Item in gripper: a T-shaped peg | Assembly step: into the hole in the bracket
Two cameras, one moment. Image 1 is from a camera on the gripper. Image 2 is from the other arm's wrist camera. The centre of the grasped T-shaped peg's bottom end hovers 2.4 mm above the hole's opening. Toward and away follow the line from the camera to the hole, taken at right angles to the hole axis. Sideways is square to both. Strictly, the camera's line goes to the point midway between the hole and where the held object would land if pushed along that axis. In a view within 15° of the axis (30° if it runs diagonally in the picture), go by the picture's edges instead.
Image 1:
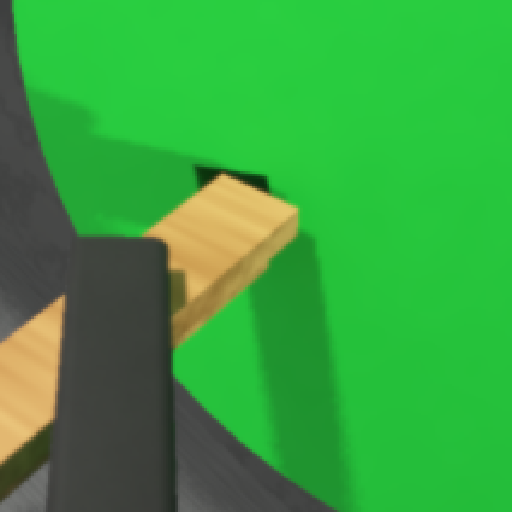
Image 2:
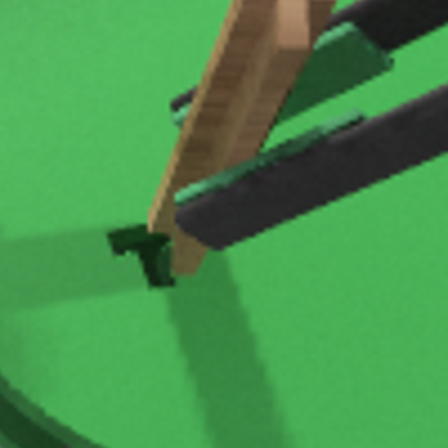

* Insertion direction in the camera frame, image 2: [0.00, 0.40, 0.92]
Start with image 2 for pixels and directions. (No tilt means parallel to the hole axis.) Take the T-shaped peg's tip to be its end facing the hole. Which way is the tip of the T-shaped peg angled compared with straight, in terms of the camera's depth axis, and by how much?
Away from the camera, 2.7°
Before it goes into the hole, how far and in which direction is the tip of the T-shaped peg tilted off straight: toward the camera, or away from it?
2.7° away from the camera
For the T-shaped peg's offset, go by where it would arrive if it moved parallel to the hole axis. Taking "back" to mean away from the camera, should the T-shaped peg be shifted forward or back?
forward
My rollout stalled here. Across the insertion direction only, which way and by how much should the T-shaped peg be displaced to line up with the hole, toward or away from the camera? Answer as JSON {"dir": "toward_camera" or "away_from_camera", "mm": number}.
{"dir": "toward_camera", "mm": 3.0}
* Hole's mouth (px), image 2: (151, 256)
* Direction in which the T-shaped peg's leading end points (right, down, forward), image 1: [0.65, -0.44, 0.62]
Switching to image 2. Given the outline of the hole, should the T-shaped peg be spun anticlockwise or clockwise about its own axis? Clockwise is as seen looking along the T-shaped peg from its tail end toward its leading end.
Anticlockwise
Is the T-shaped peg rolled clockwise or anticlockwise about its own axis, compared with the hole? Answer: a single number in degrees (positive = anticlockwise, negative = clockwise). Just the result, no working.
-16.9
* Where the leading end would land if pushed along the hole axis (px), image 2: (181, 250)
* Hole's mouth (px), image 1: (236, 213)
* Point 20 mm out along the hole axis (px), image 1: (145, 278)
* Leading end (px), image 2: (183, 244)
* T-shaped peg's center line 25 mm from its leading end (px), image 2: (215, 176)
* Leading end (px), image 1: (258, 227)
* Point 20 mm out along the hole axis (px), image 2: (171, 198)
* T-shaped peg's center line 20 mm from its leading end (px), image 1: (167, 304)
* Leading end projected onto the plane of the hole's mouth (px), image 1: (268, 220)
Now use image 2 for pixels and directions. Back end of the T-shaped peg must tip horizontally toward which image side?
Left
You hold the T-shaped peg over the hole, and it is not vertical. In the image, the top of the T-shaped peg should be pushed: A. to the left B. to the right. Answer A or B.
A
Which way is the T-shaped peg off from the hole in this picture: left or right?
right
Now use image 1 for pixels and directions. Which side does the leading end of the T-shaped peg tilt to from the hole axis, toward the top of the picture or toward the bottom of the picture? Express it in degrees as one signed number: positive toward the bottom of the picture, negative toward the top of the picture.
-2.7
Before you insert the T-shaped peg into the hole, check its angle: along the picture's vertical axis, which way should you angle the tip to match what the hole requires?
Down
